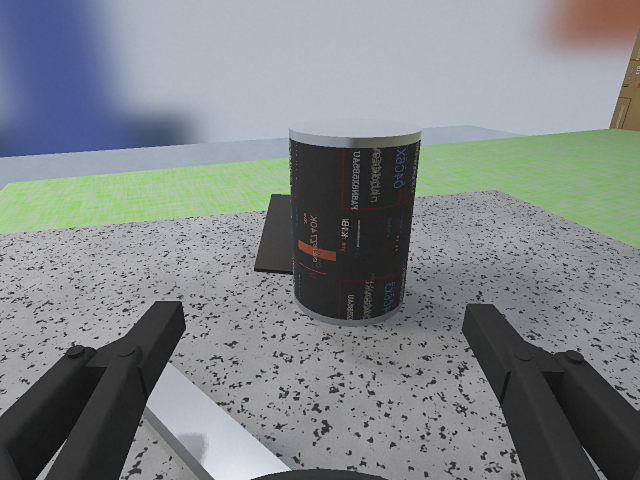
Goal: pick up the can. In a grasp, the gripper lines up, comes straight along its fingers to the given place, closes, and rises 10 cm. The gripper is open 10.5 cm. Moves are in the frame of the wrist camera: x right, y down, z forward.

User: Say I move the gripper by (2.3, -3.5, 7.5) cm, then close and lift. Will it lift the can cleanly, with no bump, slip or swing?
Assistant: No

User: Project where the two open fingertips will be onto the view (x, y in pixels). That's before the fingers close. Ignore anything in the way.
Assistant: (270, 228) and (454, 230)

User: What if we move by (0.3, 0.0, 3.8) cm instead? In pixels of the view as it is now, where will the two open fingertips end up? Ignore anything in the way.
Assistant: (218, 299) and (439, 301)

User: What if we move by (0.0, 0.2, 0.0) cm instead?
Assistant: (184, 320) and (463, 323)

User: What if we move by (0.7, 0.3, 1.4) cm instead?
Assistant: (213, 314) and (468, 317)

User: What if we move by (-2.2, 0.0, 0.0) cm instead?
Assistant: (126, 315) and (405, 317)
